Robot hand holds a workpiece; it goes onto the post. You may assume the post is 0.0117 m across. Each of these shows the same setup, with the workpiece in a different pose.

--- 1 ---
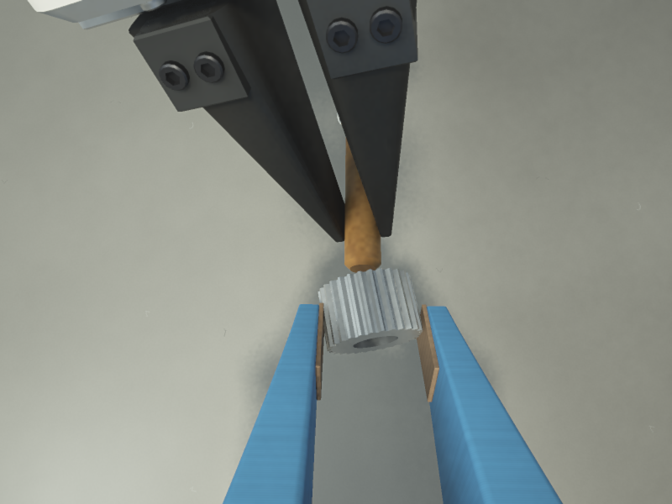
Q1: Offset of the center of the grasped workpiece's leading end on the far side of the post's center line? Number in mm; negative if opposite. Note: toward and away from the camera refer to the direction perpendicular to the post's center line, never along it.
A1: -4.1
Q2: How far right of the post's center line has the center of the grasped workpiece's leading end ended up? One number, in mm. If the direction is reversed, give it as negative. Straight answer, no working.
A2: +0.3
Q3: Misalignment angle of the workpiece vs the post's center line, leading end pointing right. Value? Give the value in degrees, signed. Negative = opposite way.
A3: -10.6
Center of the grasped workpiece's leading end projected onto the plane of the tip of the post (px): (363, 264)

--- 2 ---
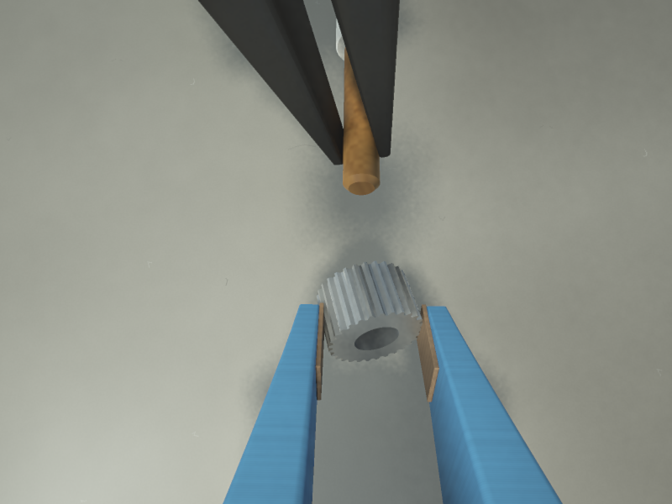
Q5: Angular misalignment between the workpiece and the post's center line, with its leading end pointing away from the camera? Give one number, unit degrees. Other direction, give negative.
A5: +14.6
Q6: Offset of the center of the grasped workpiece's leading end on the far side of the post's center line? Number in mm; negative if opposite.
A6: +9.4
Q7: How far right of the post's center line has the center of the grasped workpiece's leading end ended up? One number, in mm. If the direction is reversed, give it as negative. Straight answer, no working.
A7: -0.2
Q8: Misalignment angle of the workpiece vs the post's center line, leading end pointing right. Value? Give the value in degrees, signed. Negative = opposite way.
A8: -14.5
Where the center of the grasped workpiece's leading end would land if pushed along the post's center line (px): (361, 203)

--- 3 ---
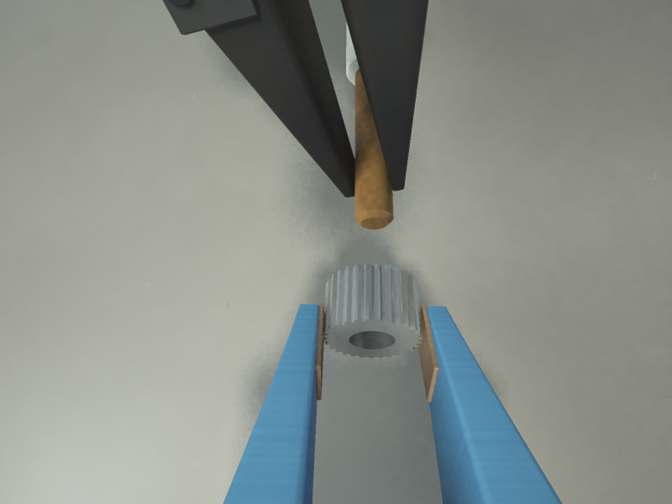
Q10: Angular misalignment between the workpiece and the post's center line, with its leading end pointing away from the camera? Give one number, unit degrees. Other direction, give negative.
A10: +11.5
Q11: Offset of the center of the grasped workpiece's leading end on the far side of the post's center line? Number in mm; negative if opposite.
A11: +9.0
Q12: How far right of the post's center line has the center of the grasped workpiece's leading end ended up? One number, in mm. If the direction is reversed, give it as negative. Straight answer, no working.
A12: -1.1
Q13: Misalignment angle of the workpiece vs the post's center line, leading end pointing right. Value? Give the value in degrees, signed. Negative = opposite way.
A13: +0.5
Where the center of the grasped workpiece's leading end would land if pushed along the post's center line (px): (371, 236)

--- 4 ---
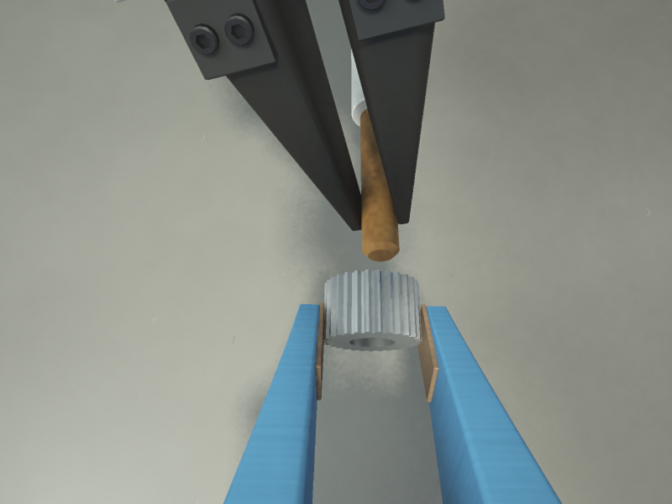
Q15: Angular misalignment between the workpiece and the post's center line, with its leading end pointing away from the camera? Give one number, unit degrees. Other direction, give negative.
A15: -4.9
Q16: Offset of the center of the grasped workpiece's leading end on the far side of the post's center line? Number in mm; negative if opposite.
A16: -0.4
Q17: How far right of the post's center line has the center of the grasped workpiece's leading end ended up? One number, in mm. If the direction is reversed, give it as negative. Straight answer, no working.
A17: -3.2
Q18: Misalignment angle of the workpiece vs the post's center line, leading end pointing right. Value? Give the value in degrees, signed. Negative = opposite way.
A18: +0.7
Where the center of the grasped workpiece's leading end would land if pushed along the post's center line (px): (370, 255)

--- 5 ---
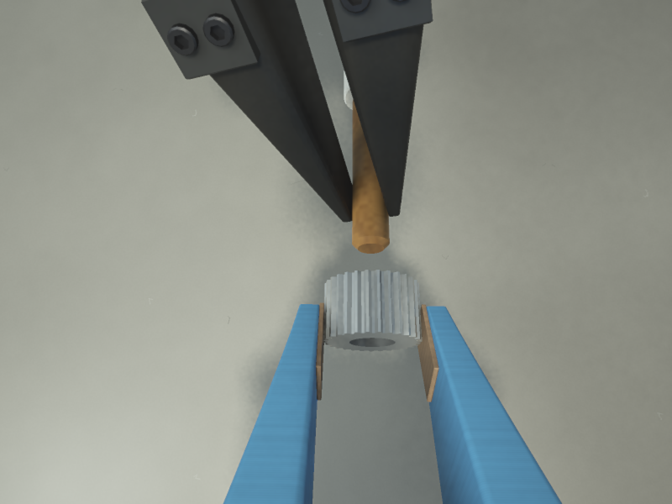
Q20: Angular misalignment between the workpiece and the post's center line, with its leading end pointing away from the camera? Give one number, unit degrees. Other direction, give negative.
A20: 0.0
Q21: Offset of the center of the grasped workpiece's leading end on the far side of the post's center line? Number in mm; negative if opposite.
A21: 0.0
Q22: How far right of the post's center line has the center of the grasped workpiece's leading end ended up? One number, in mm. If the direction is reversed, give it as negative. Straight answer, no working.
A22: 0.0
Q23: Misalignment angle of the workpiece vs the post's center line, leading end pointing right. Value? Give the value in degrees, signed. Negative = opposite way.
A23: 0.0
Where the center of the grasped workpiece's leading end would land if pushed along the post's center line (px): (370, 248)

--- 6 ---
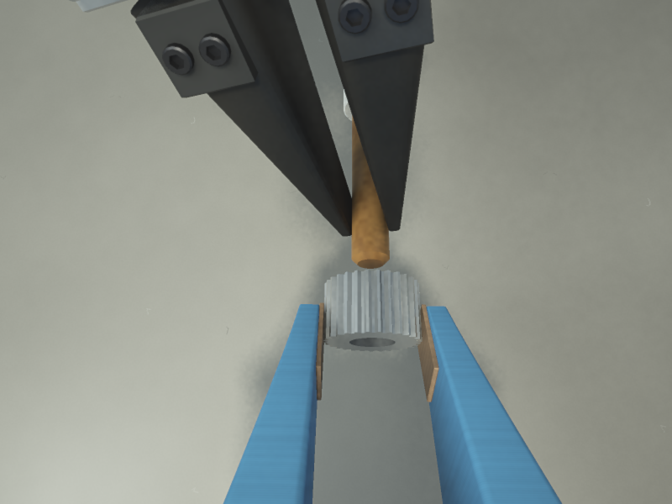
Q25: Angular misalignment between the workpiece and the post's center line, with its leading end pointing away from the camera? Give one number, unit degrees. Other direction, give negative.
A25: +0.2
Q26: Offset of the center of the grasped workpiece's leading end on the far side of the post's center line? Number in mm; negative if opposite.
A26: +0.1
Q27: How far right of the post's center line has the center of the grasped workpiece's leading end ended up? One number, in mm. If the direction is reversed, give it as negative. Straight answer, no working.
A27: +0.1
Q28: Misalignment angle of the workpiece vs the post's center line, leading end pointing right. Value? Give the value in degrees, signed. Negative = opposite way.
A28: 0.0
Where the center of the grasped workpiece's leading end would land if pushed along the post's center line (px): (371, 264)

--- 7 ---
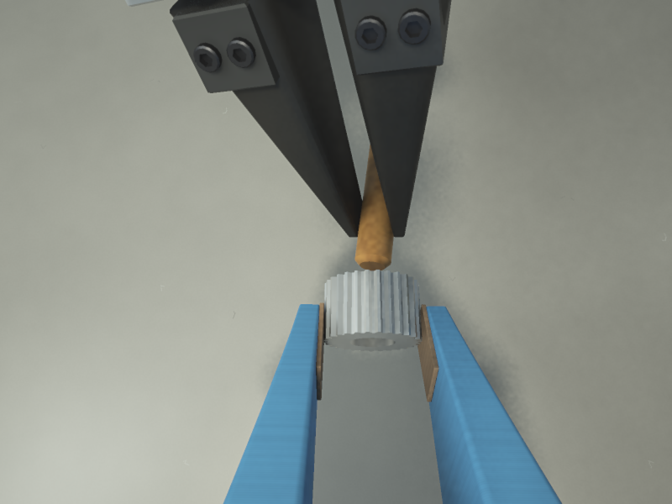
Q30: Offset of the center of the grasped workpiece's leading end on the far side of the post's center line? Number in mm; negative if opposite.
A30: -5.5
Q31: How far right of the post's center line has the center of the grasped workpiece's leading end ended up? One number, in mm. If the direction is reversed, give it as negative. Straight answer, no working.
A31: +0.4
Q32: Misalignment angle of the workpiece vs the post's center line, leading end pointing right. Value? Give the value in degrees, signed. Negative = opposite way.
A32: -7.0
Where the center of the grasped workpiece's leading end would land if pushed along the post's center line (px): (374, 260)

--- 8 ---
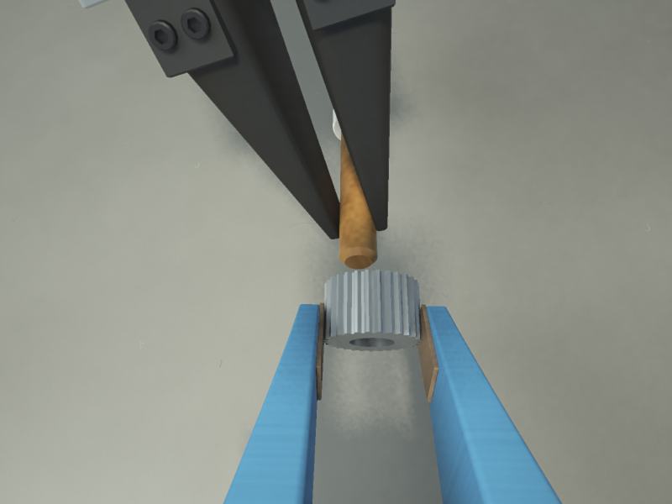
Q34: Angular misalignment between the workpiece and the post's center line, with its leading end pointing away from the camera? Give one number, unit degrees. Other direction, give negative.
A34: -10.4
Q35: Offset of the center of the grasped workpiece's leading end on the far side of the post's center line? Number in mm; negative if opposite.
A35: +3.5
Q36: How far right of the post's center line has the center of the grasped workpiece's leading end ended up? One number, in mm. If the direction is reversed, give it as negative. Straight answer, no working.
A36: +3.8
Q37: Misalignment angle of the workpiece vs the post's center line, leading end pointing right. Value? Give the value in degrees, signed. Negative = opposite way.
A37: +0.7
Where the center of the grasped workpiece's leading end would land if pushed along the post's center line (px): (370, 268)
